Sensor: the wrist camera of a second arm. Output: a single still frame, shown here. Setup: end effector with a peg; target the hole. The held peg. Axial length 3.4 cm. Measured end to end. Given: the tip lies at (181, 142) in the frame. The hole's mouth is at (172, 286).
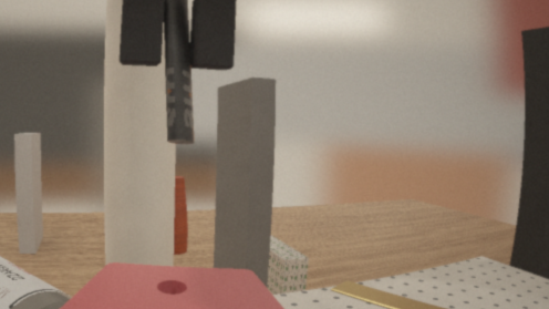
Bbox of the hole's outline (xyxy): [156, 280, 187, 294]
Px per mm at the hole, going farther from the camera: 1.5
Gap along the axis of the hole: 24.0 mm
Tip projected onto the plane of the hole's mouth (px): (174, 270)
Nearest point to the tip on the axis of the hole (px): (180, 132)

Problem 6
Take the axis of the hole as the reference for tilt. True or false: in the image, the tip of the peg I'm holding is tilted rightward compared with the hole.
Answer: True

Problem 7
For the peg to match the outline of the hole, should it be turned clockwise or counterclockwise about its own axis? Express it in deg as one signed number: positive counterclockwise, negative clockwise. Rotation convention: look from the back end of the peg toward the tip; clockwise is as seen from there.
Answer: 21

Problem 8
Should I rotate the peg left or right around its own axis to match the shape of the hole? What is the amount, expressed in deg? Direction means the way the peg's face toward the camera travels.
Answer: 21° right

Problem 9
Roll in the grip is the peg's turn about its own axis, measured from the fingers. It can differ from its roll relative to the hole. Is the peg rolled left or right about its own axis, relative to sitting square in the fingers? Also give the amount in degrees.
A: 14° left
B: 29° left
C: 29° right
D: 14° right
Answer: B

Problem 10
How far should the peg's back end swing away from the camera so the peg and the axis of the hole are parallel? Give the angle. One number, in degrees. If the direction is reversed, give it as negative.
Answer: 0

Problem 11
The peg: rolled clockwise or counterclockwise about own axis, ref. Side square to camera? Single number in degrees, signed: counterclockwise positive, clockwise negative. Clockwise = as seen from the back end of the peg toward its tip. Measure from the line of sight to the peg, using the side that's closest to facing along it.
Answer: -21

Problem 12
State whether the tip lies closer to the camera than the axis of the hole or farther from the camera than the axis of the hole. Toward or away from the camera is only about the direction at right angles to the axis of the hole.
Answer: Farther

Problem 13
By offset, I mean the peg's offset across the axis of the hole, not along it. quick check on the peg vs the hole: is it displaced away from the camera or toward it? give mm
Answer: away from the camera, 13.2 mm
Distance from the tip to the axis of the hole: 13.2 mm
